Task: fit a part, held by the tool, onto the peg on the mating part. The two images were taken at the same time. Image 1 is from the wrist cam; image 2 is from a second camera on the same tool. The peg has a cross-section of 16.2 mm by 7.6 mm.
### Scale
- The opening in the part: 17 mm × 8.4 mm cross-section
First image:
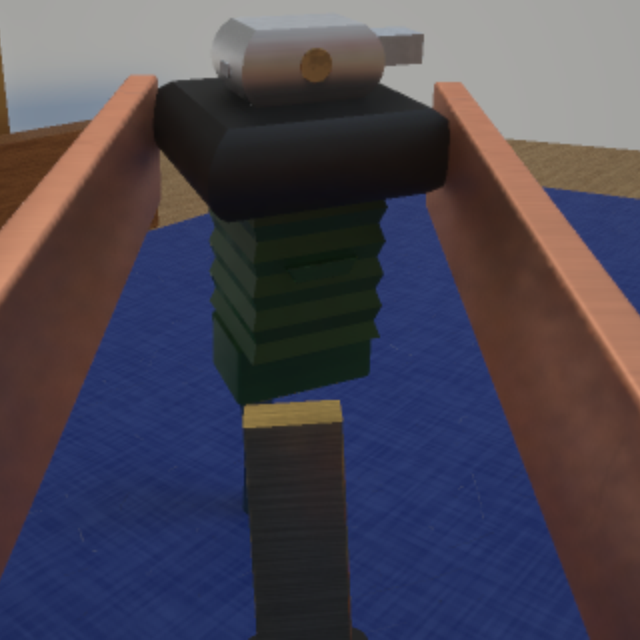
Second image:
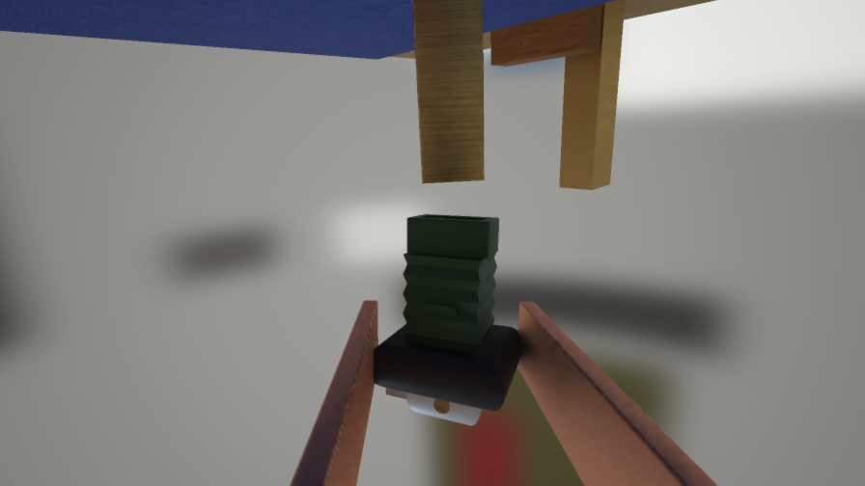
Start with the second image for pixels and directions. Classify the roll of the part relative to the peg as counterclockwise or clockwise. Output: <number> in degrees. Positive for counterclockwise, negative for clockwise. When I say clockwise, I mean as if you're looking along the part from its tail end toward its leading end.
22

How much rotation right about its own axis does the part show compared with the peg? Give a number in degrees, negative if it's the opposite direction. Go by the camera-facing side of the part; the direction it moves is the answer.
-22

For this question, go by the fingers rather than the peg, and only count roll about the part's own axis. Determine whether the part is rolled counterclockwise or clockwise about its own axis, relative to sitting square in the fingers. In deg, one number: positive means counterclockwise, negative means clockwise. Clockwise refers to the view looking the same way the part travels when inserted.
23

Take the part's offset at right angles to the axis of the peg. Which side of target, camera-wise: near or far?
Near.

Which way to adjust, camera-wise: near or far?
Far.

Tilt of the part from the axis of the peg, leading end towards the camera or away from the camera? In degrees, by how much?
away, 8°

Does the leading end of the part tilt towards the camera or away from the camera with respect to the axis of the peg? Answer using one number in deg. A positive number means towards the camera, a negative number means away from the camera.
-8

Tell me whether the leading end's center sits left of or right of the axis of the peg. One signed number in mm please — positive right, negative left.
0.1

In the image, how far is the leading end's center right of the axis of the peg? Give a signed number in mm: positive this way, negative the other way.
0.1

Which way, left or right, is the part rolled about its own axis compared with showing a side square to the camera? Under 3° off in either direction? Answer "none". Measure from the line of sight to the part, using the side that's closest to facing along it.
left

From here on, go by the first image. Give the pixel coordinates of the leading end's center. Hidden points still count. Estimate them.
(290, 368)

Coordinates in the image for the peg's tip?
(292, 413)

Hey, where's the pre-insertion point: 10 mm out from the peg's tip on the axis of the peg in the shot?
(289, 356)

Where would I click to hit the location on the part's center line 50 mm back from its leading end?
(297, 59)

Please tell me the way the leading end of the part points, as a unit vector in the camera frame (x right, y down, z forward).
[-0.03, 0.95, 0.31]

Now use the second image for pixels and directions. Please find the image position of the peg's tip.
(452, 180)

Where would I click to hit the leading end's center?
(453, 217)

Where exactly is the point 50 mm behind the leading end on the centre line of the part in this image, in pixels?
(449, 392)

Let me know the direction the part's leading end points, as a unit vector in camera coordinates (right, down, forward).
[0.01, -0.99, -0.16]

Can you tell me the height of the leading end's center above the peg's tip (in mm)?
9.5 mm

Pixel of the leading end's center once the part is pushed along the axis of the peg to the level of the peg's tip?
(452, 181)

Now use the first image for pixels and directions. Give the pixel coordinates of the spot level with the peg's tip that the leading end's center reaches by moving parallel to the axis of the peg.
(293, 423)

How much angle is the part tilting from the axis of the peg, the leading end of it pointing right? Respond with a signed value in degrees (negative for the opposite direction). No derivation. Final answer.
-4
